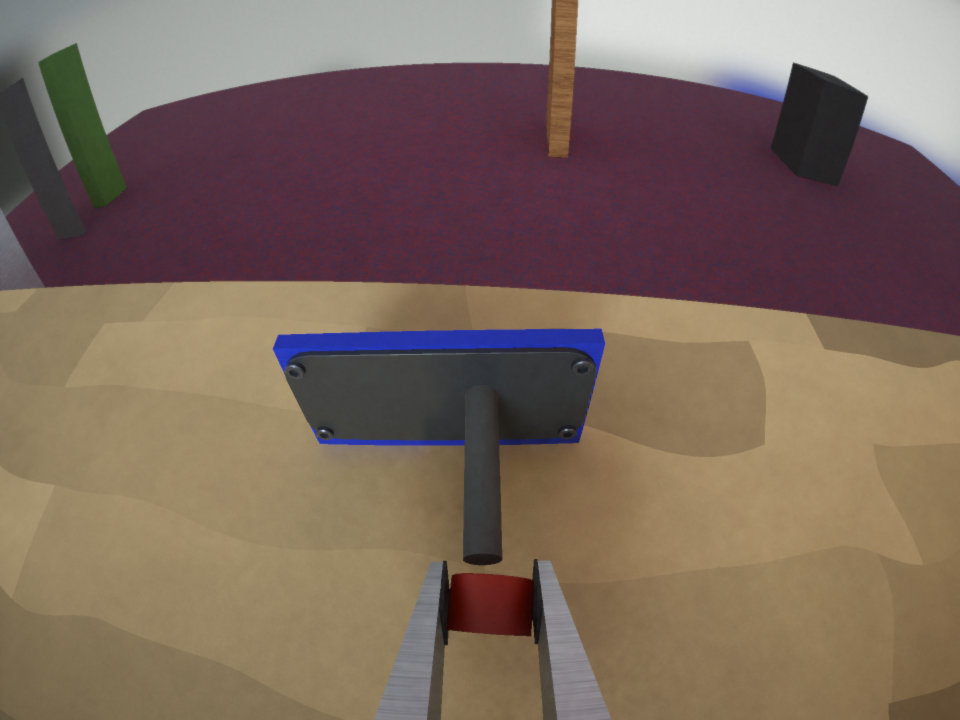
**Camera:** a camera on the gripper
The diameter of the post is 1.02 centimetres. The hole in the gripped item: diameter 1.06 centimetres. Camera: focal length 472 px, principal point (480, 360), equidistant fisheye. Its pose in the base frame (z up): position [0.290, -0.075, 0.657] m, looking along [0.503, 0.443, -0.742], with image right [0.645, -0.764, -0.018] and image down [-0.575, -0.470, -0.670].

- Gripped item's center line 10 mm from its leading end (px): (489, 616)

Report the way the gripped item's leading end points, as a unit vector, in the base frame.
[0.81, 0.57, 0.16]

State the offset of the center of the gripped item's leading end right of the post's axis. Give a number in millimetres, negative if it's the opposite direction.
2.6
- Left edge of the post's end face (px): (462, 559)

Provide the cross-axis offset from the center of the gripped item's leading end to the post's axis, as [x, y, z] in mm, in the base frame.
[-1.7, 2.0, 0.8]
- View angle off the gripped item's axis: 84°
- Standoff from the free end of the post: 5.0 mm
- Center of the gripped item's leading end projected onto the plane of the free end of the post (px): (492, 560)

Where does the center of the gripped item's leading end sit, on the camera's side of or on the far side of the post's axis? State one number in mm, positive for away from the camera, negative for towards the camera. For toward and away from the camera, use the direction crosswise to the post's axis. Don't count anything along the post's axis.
0.8
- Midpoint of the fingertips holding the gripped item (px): (490, 579)
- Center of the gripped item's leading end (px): (493, 578)

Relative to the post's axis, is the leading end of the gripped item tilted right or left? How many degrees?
Right, 5°

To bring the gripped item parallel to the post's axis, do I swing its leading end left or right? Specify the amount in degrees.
Left, 5°

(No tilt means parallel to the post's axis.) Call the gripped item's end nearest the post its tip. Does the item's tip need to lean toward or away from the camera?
It needs to lean away from the camera.
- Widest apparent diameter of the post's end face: 39 px
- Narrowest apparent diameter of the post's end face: 12 px
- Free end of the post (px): (482, 559)
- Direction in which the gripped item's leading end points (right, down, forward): [0.09, -0.84, 0.54]
